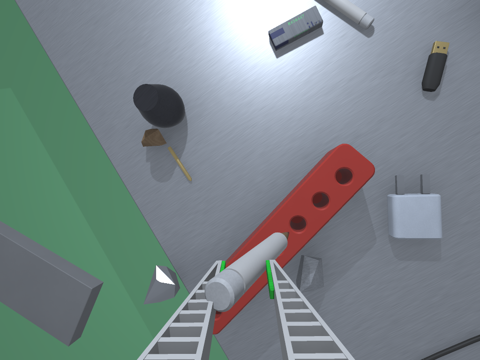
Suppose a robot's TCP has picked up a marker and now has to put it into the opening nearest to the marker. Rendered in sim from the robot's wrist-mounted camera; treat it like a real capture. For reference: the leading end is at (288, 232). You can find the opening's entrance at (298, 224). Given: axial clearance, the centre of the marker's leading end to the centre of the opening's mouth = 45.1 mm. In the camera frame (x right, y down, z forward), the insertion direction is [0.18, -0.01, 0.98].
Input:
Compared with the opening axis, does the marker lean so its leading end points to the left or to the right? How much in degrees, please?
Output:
13° right

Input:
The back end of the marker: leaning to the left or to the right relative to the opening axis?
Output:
left

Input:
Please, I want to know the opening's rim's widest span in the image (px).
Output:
16

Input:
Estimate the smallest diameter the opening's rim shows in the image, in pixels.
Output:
16

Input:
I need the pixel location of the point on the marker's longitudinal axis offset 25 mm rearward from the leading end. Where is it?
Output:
(279, 241)

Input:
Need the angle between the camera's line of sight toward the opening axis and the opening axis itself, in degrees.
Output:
11

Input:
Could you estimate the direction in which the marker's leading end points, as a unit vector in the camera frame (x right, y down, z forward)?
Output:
[0.40, -0.01, 0.92]

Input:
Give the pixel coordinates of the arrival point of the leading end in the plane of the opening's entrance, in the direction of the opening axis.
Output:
(288, 221)

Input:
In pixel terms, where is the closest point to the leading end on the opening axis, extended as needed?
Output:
(301, 236)
